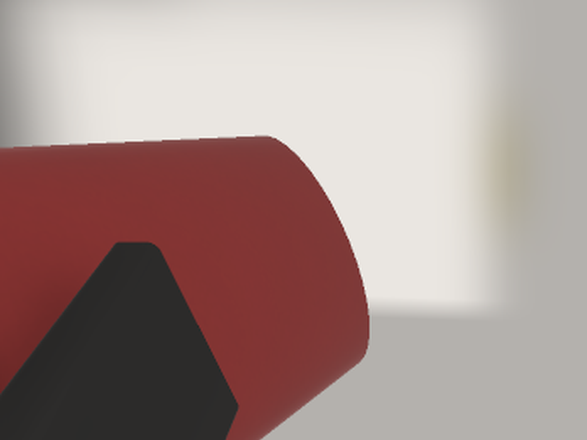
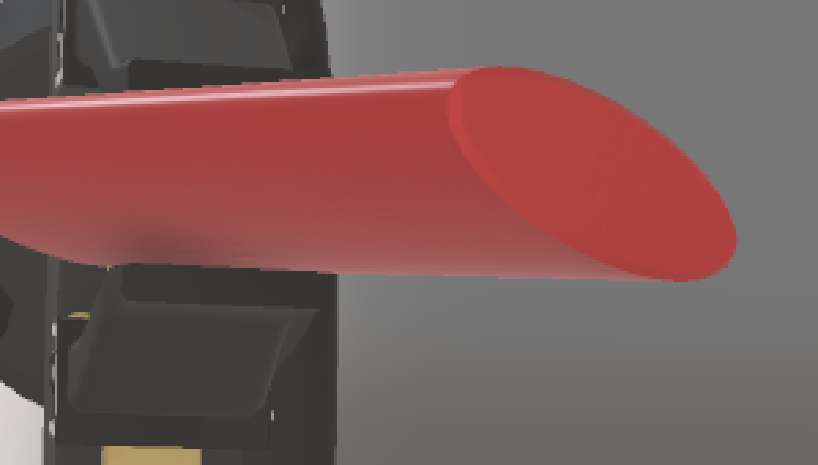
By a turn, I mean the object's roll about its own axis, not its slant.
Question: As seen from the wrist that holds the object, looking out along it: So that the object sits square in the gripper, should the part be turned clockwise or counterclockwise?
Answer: Clockwise

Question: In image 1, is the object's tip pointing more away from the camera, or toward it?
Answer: Away
